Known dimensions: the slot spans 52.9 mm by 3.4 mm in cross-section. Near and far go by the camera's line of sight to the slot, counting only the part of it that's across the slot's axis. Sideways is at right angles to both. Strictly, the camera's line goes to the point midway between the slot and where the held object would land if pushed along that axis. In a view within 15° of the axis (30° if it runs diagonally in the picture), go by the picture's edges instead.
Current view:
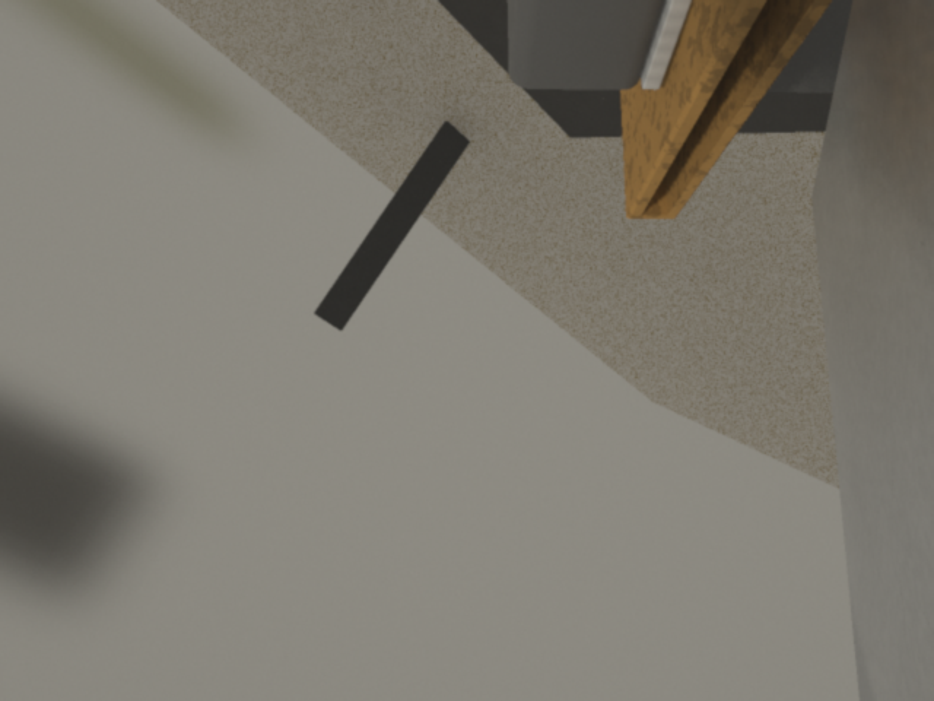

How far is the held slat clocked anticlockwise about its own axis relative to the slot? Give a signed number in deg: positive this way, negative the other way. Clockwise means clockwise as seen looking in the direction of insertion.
+20
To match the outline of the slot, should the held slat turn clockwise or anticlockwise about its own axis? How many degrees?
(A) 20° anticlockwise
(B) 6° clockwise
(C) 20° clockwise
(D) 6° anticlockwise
C
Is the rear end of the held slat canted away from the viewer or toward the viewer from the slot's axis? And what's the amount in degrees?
0°
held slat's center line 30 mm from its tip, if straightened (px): [913, 501]
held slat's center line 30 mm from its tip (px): [913, 501]
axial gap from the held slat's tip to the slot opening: 0.45 cm
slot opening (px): [723, 106]
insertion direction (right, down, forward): [0.00, -0.98, 0.18]
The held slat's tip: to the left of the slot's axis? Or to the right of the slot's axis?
right
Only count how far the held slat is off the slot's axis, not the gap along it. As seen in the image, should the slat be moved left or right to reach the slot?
Left
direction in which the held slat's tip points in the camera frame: [0.00, -0.98, 0.18]
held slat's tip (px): [861, 49]
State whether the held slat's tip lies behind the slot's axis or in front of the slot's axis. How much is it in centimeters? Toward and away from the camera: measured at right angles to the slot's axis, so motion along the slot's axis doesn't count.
in front, 1.21 cm
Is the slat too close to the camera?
Yes.
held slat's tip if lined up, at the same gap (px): [726, 152]
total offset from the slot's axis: 1.57 cm
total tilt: 0°
